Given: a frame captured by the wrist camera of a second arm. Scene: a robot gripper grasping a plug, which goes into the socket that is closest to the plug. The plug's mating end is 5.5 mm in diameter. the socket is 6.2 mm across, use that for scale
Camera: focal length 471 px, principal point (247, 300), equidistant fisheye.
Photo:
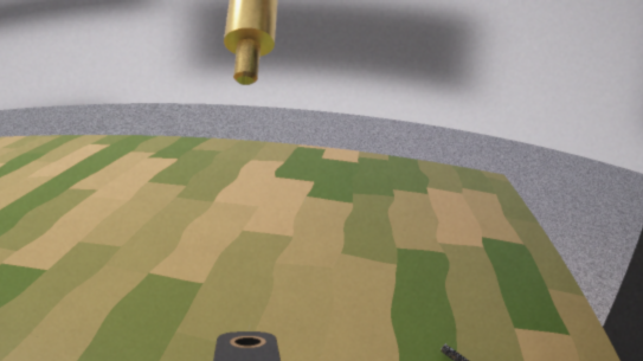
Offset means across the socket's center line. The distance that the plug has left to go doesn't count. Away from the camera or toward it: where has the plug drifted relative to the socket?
Away from it
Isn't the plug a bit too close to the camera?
No
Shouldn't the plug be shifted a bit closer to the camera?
Yes
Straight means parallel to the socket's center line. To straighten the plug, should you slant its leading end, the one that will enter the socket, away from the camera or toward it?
away
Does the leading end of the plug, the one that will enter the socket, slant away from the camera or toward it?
toward
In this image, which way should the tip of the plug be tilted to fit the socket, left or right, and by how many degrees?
Right, 5 degrees
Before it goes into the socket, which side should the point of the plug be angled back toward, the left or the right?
It should be angled back toward the right.
